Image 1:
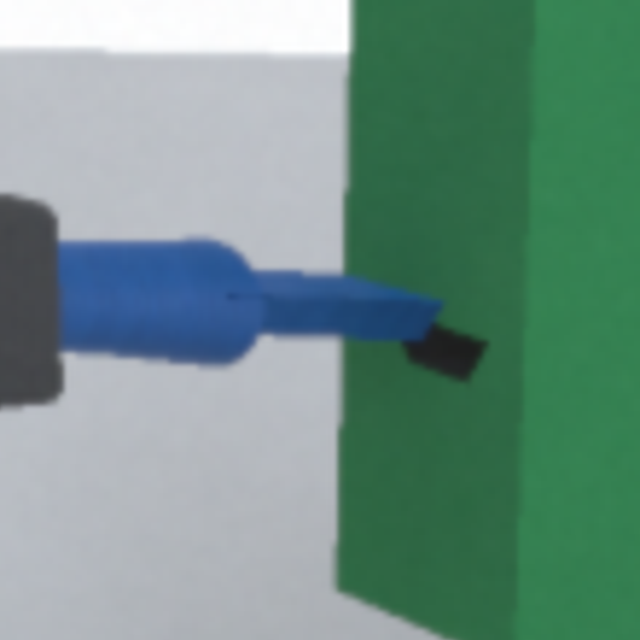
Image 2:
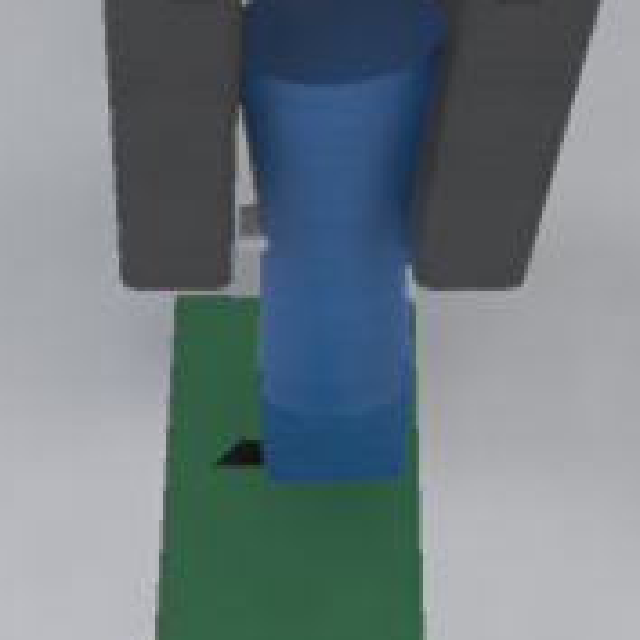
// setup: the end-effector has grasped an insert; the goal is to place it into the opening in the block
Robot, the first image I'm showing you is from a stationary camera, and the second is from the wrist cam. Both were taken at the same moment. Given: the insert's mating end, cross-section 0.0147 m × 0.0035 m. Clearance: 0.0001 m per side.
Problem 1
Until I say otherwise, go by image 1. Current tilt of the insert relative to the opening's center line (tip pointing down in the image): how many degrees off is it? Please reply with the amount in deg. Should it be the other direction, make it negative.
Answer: 6

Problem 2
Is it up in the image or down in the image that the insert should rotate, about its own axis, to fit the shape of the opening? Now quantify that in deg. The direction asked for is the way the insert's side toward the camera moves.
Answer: Down, 1°

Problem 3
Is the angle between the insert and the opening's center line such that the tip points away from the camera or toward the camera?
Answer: Away

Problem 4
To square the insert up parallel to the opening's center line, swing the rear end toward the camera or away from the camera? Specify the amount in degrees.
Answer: Away, 5°

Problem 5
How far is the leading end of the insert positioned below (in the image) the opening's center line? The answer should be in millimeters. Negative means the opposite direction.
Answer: -3

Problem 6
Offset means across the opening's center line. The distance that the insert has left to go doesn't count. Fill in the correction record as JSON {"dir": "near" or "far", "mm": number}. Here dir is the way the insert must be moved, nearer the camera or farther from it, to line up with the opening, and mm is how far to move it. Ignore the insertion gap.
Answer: {"dir": "near", "mm": 5}

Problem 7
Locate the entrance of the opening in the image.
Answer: (438, 348)

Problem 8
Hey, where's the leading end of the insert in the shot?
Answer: (393, 309)

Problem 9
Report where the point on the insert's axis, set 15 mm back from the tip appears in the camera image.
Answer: (231, 303)

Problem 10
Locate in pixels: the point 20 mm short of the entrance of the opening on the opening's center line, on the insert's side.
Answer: (209, 368)

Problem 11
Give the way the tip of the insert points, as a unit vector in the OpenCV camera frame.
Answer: [0.84, 0.03, 0.54]

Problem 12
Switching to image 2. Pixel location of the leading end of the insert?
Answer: (333, 466)

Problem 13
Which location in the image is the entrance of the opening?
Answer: (281, 453)

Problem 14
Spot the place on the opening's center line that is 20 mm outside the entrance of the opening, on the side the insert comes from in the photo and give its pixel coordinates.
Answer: (288, 322)

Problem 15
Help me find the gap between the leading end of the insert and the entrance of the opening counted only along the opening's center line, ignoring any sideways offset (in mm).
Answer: 1 mm

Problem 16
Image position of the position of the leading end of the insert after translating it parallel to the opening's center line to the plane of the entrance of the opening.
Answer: (332, 470)

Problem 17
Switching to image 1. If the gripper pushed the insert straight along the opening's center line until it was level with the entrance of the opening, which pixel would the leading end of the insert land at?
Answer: (402, 309)
